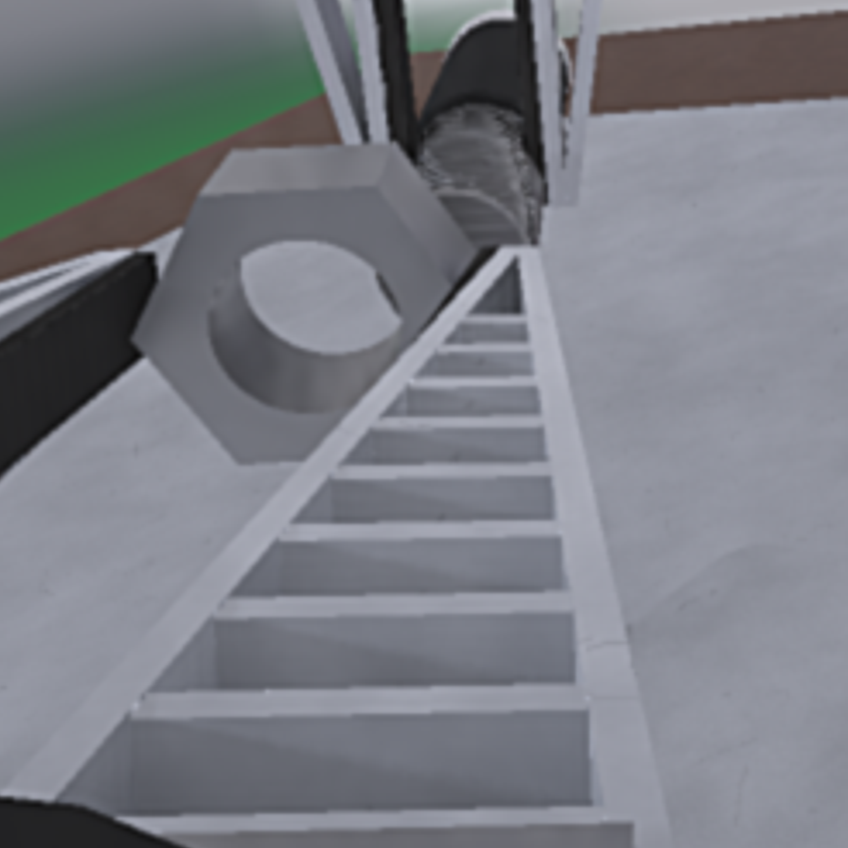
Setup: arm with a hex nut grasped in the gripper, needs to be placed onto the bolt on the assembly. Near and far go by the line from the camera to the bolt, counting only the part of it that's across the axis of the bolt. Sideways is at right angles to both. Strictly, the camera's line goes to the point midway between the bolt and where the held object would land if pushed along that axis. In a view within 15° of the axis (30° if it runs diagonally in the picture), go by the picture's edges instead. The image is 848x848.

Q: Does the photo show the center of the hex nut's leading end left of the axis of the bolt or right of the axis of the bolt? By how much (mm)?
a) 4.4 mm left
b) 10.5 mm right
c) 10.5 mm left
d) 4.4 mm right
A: c
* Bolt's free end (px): (453, 264)
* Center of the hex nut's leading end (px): (330, 273)
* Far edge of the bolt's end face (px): (428, 329)
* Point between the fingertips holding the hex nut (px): (323, 293)
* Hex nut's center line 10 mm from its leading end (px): (312, 313)
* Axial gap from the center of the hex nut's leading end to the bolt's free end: 3.5 mm
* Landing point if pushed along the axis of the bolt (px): (336, 262)
